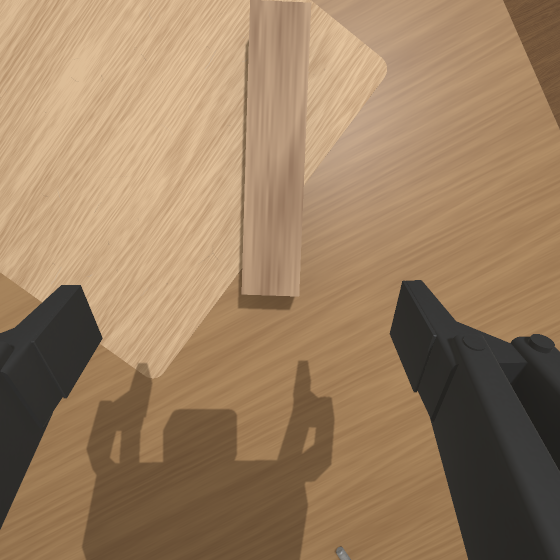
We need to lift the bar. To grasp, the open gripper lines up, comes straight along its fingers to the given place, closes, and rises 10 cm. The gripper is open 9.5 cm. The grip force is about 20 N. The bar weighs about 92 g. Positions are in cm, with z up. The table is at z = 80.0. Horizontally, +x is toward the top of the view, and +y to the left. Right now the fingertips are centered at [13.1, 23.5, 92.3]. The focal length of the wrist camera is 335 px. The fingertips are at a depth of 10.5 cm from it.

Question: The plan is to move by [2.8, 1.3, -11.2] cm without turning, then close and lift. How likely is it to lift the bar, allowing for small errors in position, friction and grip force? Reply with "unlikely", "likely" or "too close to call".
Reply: likely

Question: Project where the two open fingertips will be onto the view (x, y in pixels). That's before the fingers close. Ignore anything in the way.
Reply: [165, 240] and [314, 239]

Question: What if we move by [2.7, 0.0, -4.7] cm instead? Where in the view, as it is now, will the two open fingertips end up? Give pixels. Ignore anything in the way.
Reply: [147, 235] and [359, 232]

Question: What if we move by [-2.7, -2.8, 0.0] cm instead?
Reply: [185, 396] and [480, 391]
